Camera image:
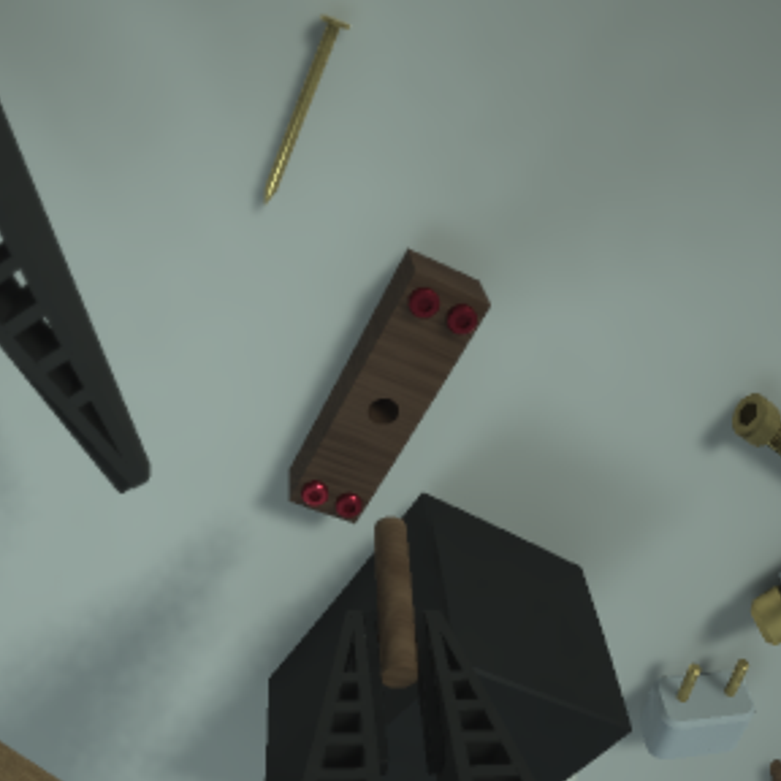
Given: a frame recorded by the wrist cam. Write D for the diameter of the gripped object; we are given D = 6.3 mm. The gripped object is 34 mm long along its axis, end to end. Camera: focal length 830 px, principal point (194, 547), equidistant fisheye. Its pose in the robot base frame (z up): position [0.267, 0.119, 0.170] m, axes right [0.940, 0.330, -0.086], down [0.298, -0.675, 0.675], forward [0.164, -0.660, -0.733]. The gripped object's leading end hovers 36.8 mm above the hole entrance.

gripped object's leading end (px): (389, 528)
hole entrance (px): (383, 411)
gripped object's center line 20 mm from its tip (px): (395, 609)
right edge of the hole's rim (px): (399, 409)
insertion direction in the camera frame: [0.09, -0.68, 0.73]
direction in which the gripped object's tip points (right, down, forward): [0.11, -0.73, 0.67]
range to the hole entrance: 18.9 cm
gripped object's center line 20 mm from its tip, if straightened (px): (399, 603)
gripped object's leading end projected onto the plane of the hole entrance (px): (374, 421)
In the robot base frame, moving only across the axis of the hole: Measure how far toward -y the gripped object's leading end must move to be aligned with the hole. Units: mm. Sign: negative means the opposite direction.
-3.1
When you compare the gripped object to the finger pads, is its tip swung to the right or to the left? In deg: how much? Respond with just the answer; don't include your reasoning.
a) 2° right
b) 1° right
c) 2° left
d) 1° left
a
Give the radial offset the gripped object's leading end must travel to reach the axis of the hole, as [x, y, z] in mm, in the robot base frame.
[0.8, 3.1, 0.0]
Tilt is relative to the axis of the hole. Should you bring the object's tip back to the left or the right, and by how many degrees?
The left, 3°
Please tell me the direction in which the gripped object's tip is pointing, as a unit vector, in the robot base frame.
[-0.01, 0.08, -1.00]
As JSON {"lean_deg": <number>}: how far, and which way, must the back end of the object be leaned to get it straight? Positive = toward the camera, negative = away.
{"lean_deg": 4}
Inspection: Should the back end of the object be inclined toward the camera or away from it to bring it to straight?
The back end should be inclined 4° toward the camera.
